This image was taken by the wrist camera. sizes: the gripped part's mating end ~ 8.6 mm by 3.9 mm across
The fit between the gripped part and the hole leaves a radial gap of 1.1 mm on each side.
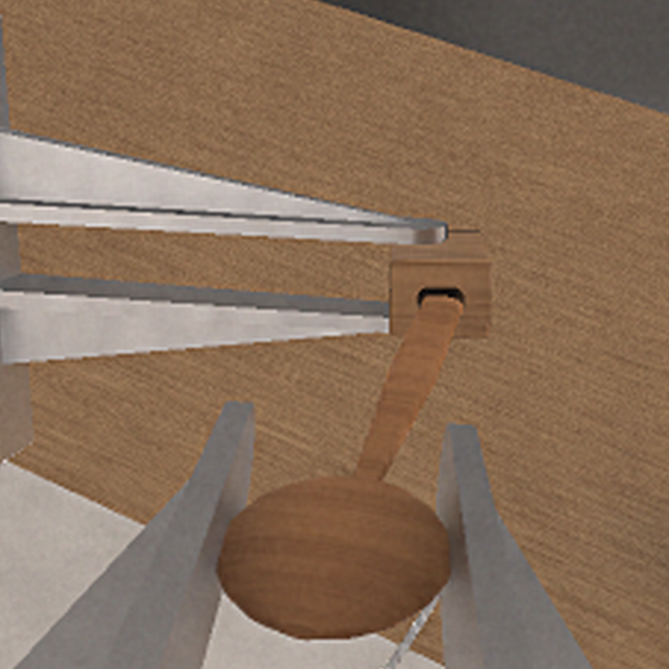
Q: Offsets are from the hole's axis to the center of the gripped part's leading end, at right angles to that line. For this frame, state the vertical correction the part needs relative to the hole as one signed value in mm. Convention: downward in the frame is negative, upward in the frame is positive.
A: -4.1 mm
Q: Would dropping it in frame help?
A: Yes
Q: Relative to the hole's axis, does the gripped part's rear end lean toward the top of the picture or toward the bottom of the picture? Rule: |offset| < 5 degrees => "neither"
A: neither
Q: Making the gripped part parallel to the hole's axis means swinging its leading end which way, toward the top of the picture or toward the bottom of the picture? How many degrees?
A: 0 degrees
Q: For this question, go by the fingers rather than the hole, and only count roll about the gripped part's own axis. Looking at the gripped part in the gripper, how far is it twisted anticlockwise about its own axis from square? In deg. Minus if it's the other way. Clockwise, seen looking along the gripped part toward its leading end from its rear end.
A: 0
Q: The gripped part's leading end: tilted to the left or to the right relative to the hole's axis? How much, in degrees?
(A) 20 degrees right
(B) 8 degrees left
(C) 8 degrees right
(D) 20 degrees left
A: C
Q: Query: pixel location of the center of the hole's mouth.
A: x=440, y=300
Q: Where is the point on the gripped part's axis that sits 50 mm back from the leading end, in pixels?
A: x=414, y=369
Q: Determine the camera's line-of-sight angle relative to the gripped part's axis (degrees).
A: 15 degrees
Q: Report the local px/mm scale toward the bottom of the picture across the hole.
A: 4.3
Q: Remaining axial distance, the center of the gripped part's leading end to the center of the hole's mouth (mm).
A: Unclear from nearly end-on: roughly 0 to 26 mm. A look from the side would help.
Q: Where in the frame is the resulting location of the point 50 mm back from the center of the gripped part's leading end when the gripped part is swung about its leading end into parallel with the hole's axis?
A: x=455, y=370
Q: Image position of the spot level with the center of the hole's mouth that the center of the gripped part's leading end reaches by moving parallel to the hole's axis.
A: x=441, y=282
